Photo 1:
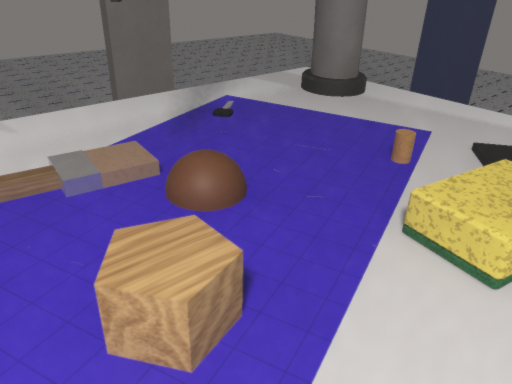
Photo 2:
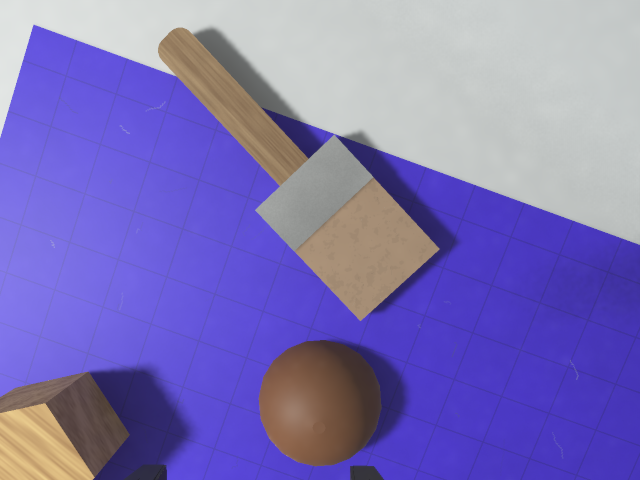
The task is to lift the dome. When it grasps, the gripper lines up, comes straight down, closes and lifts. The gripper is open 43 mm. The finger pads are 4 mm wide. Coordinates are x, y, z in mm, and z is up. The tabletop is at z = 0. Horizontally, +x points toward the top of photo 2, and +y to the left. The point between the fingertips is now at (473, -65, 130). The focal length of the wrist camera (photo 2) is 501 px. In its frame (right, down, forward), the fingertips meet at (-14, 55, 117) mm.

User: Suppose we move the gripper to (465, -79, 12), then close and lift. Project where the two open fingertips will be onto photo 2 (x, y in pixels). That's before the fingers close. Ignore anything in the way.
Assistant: (278, 350) and (370, 350)

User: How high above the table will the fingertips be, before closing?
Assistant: 12 mm

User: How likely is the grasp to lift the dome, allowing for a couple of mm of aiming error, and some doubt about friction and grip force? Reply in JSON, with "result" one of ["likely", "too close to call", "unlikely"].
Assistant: {"result": "unlikely"}
